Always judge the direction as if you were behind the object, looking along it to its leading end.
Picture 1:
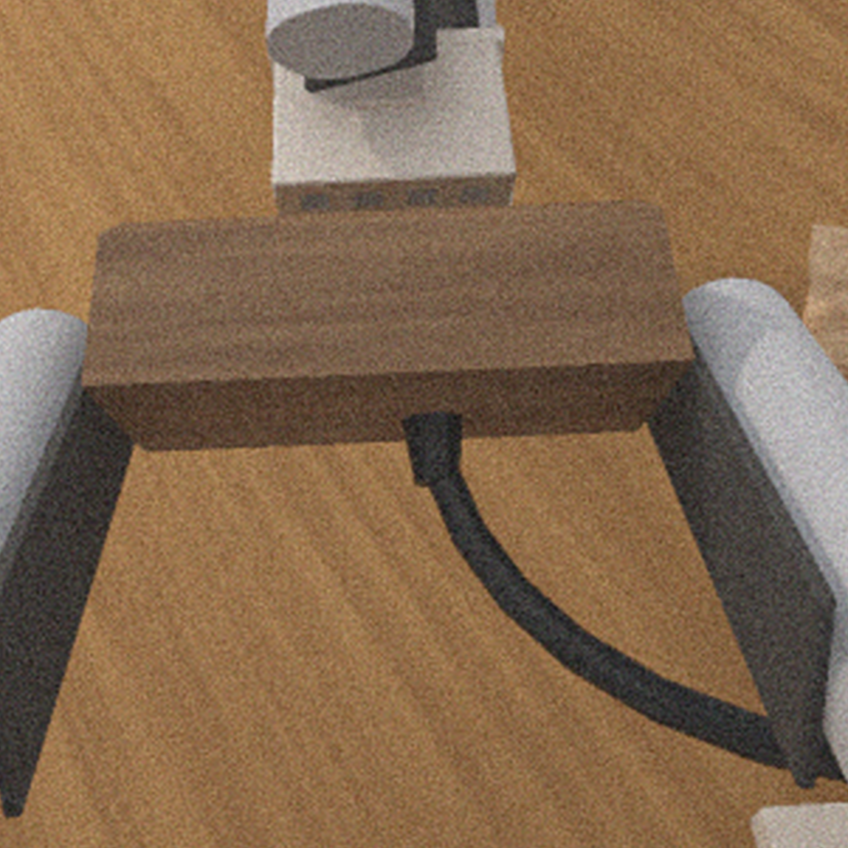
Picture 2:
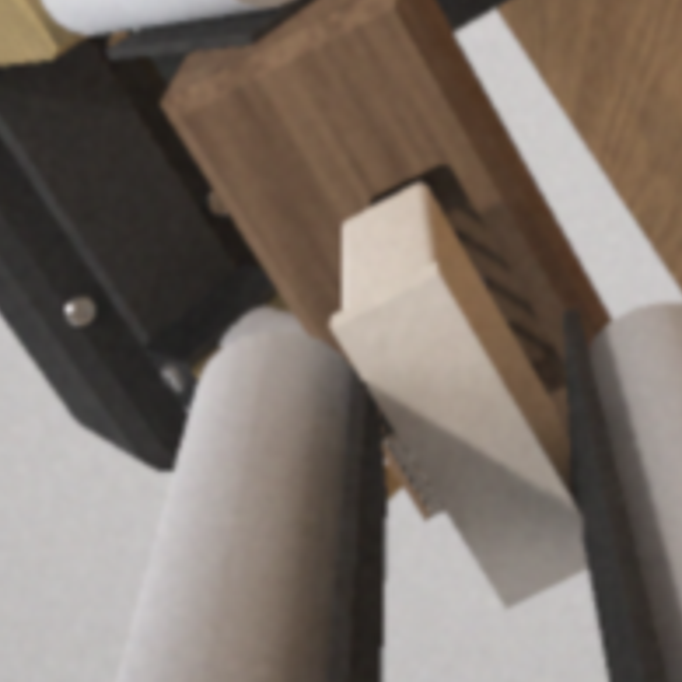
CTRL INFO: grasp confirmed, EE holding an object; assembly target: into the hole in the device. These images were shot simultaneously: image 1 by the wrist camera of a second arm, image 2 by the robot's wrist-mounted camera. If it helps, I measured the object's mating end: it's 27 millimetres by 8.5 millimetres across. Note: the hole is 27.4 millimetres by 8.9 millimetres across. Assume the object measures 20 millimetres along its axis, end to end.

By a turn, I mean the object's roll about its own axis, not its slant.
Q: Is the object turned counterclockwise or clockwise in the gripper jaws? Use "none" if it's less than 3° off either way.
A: counterclockwise
